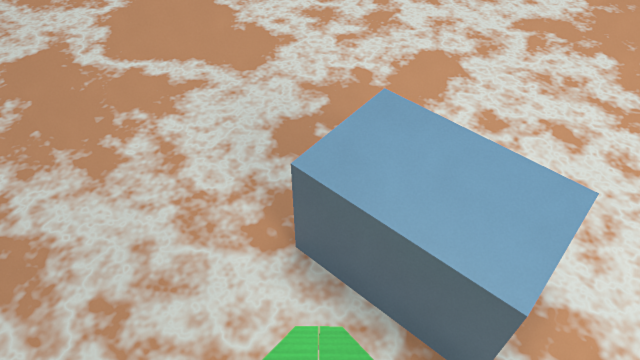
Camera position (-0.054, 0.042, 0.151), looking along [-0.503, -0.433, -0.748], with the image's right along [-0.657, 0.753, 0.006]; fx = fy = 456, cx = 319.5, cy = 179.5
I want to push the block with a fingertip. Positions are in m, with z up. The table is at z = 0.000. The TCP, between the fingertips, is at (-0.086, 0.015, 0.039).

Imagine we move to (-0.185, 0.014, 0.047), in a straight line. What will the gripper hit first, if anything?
The block

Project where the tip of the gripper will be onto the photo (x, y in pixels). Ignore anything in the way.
(506, 125)

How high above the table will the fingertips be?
0.047 m
